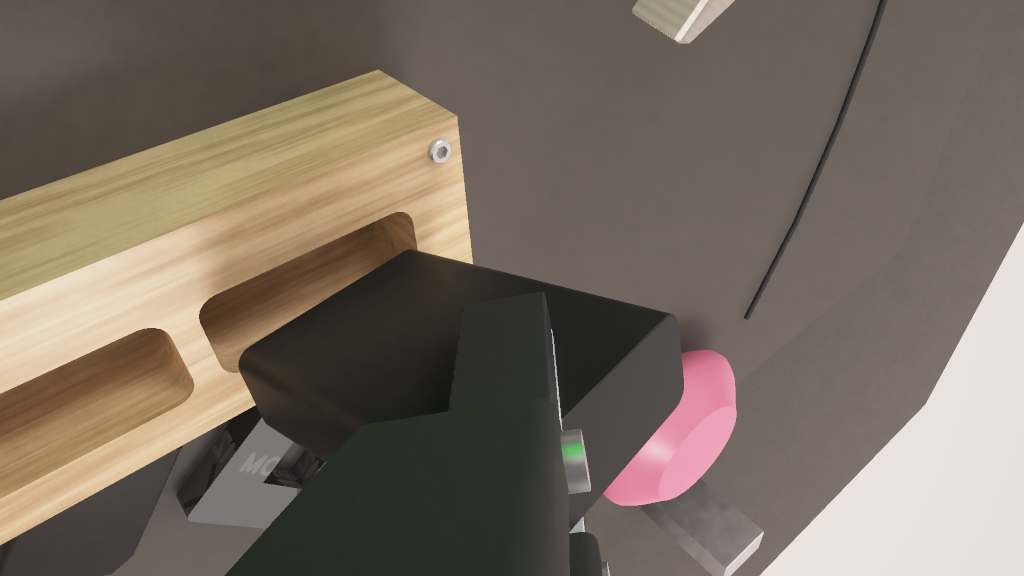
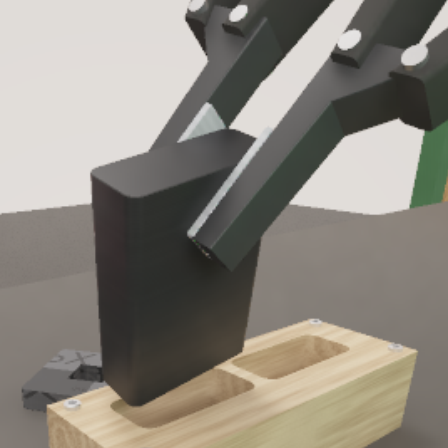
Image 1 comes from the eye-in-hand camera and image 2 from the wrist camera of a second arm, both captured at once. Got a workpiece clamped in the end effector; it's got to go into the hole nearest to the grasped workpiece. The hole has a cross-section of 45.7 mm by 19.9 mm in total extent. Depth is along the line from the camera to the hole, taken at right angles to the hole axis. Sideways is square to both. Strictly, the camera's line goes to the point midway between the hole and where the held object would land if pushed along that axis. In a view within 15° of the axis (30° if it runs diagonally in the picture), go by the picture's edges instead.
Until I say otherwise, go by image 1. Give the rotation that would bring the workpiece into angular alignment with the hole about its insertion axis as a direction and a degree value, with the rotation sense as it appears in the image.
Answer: anticlockwise 2 deg
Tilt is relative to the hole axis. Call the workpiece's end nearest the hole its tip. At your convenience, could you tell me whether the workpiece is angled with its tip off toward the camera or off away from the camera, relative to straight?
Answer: Away
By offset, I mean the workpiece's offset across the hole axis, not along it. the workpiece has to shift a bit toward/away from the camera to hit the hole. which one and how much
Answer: toward, 4.9 mm
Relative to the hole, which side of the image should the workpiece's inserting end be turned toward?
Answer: Right
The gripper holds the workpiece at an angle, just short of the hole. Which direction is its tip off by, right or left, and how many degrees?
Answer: Left, 15 degrees
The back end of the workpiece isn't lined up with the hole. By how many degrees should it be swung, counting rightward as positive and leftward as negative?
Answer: -15°
